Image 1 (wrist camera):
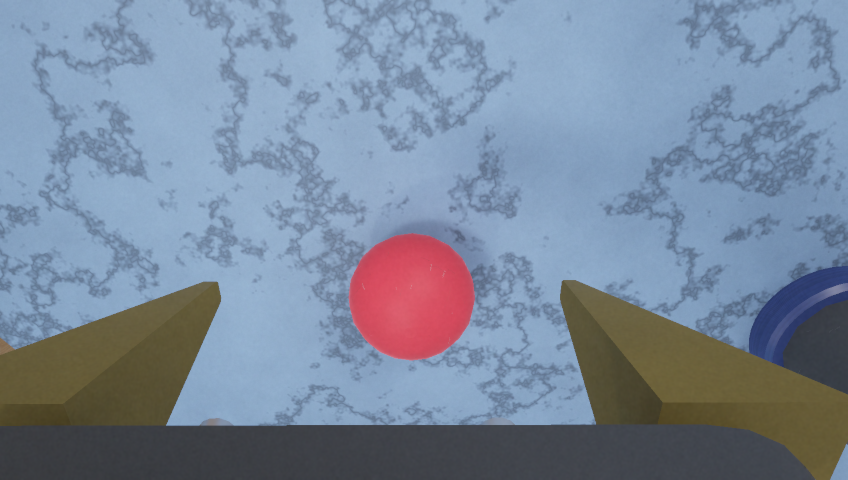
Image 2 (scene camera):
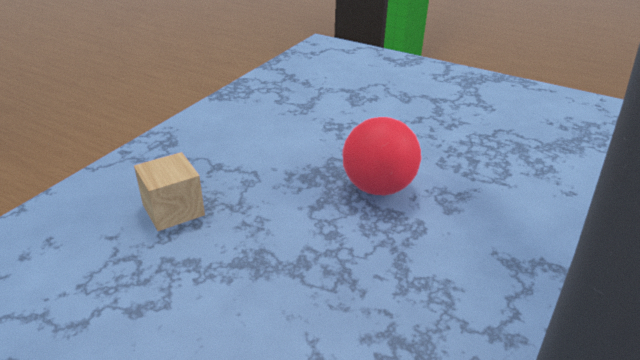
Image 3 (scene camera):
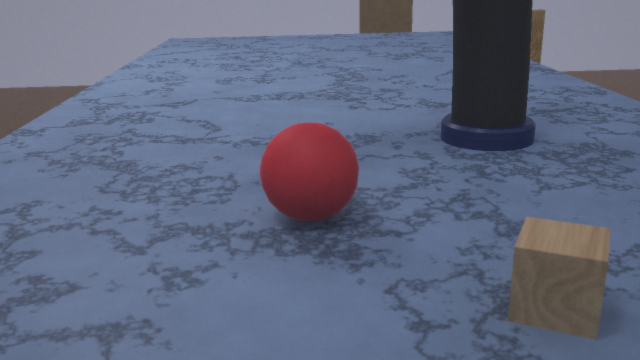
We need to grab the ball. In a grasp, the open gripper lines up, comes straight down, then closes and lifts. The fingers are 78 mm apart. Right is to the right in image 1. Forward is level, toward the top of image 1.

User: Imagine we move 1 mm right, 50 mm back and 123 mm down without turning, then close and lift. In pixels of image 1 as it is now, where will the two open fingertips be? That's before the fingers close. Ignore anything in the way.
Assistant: (330, 248) and (492, 247)

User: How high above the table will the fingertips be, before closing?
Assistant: 48 mm

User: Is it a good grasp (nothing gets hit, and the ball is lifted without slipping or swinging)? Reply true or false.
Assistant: false
